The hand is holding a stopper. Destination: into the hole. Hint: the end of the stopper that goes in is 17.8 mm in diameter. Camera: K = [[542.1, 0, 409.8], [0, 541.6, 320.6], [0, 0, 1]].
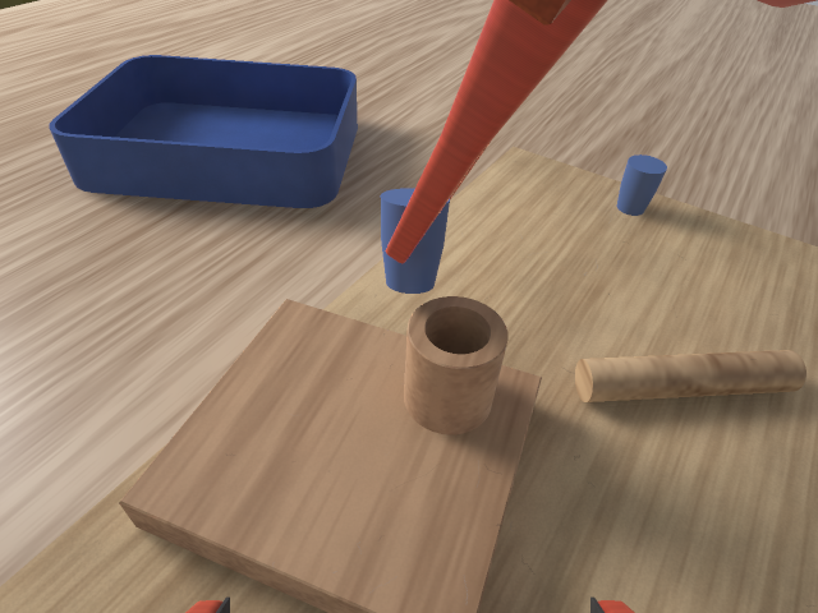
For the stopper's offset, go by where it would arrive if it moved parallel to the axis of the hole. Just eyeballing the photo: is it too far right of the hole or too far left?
It's too far left.
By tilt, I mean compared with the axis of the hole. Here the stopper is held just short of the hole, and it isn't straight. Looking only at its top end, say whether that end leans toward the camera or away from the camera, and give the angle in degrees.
Away from the camera, 17.0°
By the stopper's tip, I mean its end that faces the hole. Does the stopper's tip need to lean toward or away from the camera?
It needs to lean away from the camera.
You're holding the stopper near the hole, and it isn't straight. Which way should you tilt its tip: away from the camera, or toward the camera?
away
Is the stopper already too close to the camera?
No
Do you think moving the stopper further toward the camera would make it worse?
No
